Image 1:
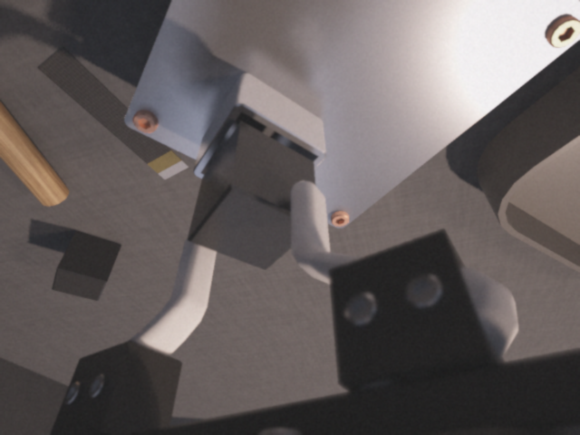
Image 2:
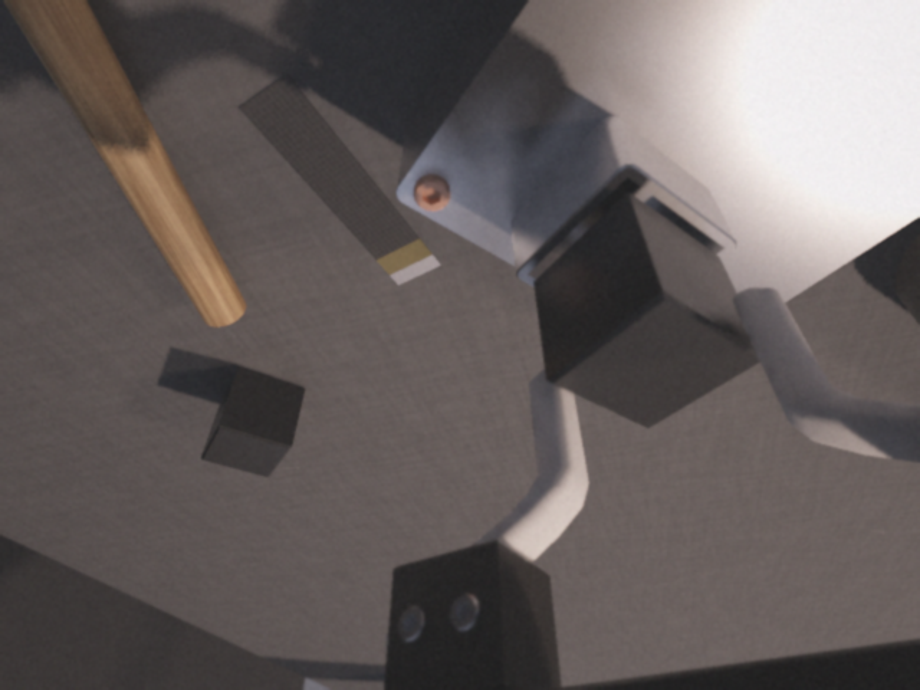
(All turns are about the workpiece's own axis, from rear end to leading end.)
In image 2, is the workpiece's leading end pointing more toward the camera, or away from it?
away
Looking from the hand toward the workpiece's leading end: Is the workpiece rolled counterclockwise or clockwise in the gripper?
counterclockwise
